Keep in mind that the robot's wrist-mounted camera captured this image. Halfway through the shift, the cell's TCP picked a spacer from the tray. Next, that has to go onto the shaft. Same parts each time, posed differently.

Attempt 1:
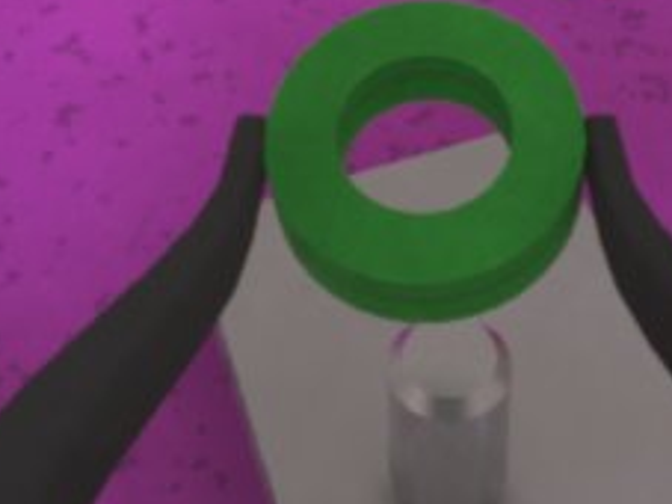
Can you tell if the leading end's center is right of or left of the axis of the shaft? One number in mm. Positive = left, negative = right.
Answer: 2.7
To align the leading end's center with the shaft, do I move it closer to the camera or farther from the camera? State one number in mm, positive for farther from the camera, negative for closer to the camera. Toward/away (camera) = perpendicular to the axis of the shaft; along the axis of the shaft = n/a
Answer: -1.3
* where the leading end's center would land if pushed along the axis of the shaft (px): (428, 346)

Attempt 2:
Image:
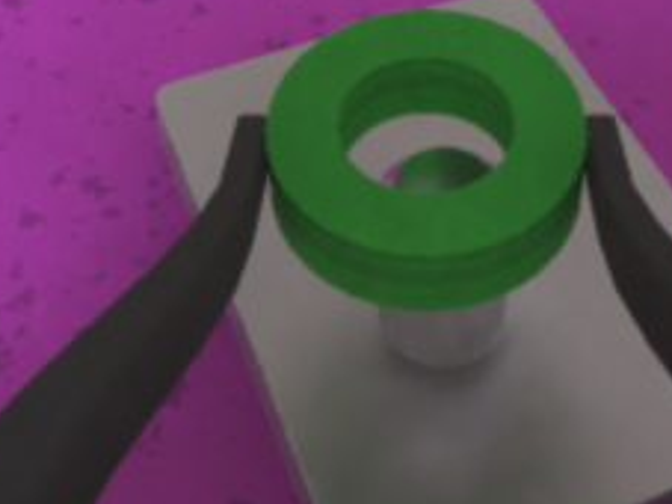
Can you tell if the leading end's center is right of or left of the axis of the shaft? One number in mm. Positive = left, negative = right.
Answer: 2.2
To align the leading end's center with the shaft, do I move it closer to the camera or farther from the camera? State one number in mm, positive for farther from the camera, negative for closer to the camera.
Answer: 0.1
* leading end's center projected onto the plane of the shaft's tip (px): (426, 186)

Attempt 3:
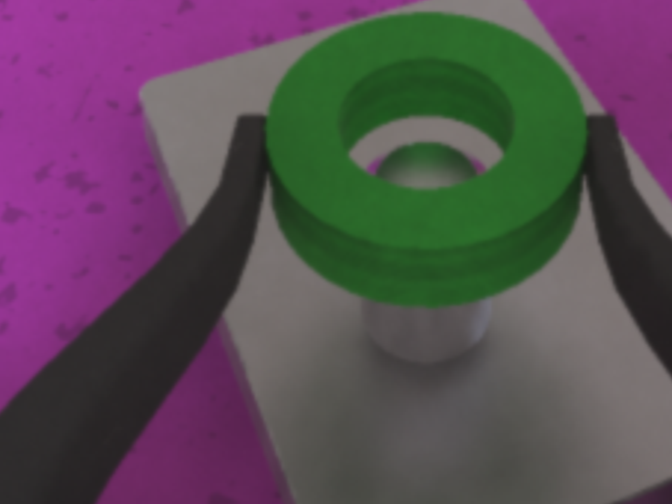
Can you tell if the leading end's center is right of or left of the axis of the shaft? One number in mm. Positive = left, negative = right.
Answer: 0.0
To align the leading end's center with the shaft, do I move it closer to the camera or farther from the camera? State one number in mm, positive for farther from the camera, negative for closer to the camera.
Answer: 0.0
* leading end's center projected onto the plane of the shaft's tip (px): (426, 180)

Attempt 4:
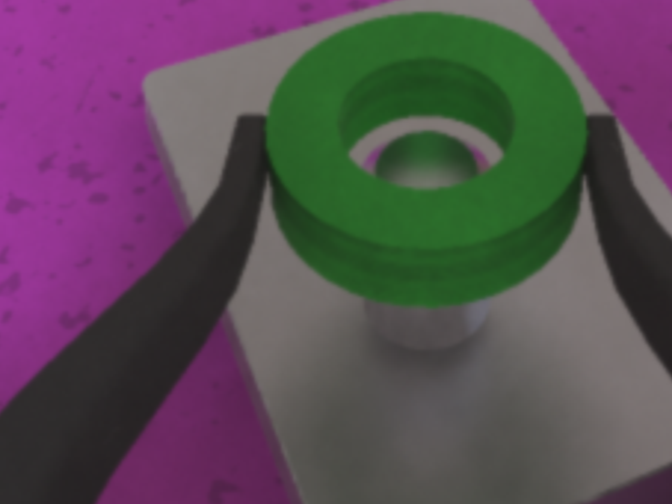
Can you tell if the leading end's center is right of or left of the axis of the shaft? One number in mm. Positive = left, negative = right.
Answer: 0.0
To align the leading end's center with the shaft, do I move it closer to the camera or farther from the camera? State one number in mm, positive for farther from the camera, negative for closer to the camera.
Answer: 1.8
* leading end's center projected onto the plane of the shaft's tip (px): (426, 180)

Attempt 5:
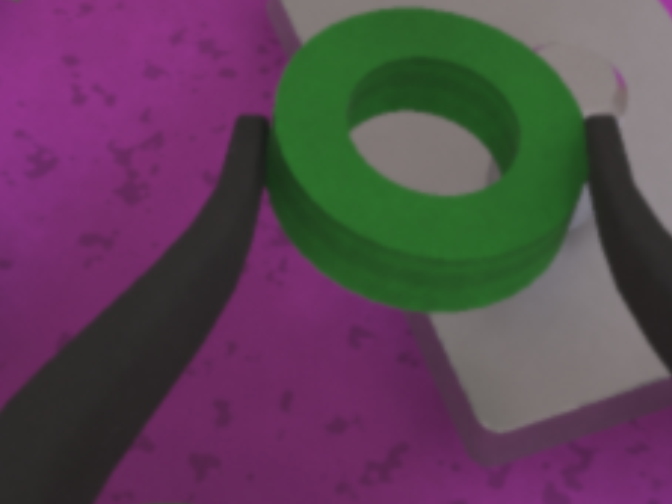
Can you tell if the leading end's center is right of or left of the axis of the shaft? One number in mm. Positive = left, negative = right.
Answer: 15.8
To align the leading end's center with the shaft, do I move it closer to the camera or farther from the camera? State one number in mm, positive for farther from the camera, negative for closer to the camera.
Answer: 30.3
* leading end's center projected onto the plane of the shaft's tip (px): (410, 219)

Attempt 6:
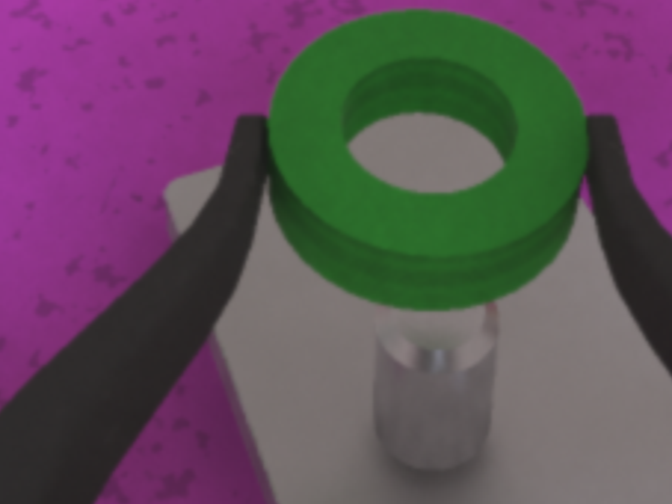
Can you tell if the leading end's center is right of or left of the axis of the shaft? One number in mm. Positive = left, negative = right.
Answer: 2.6
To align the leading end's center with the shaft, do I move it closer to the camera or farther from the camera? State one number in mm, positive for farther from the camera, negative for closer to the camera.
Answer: 3.0
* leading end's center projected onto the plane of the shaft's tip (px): (417, 327)

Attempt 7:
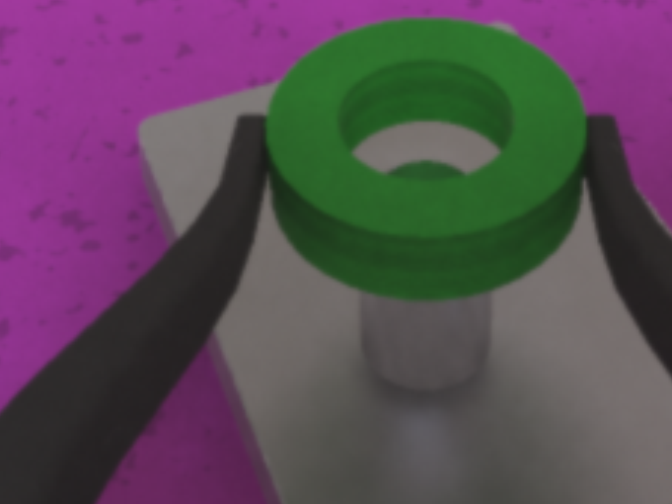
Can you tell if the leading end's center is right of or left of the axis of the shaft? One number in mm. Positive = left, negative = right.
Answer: -0.1
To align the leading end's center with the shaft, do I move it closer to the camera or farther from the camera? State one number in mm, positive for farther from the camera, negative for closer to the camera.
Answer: -1.9
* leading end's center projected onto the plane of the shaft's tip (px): (426, 185)

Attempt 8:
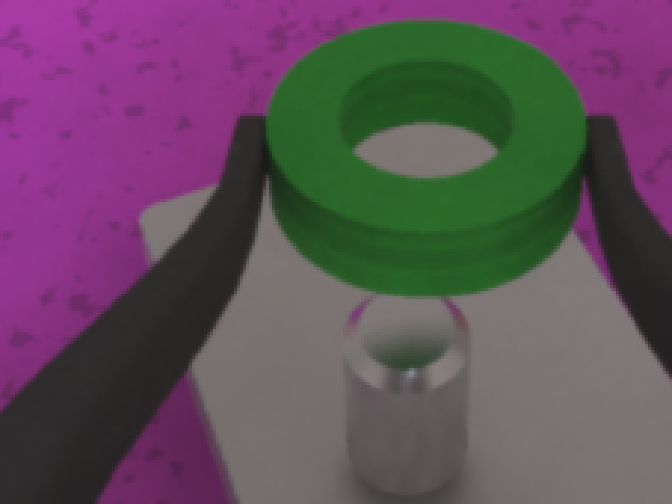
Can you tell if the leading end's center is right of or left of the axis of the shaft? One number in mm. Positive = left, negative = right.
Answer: -2.5
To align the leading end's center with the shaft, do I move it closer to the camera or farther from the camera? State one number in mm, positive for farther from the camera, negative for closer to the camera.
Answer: 0.1
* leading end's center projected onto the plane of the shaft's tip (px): (426, 328)
